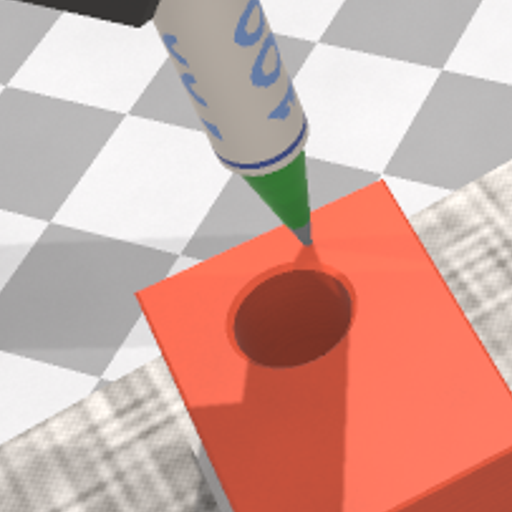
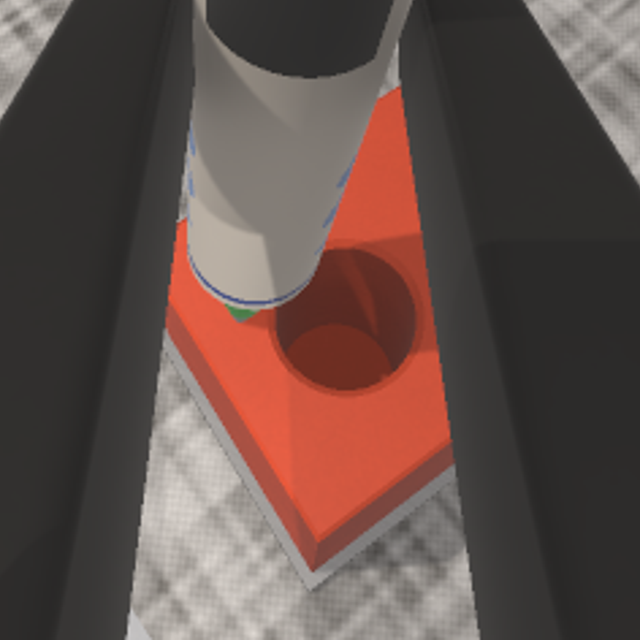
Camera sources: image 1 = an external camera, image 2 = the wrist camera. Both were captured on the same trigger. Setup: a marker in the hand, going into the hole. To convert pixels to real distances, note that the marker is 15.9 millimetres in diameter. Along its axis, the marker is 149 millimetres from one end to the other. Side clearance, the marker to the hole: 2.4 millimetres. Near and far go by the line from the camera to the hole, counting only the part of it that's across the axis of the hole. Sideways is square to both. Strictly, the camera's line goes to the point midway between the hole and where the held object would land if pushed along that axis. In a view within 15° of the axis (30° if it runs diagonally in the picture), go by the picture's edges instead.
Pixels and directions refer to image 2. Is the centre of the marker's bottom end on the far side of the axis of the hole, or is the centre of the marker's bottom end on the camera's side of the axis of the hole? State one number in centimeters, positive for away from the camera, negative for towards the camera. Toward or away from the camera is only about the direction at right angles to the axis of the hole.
-0.05
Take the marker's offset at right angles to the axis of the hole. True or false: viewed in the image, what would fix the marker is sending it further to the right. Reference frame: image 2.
True
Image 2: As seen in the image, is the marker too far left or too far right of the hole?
Too far left
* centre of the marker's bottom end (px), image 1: (307, 242)
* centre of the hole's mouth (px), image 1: (291, 313)
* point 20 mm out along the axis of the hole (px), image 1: (266, 243)
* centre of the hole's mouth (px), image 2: (345, 314)
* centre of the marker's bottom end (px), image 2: (239, 317)
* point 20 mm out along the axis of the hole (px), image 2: (352, 271)
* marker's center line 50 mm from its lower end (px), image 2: (264, 190)
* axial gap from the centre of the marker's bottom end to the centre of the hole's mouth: 0.02 cm
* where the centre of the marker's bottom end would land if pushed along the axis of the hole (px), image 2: (240, 317)
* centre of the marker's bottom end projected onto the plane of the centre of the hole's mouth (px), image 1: (308, 243)
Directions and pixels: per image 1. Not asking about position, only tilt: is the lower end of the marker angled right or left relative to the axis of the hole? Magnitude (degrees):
right, 3°
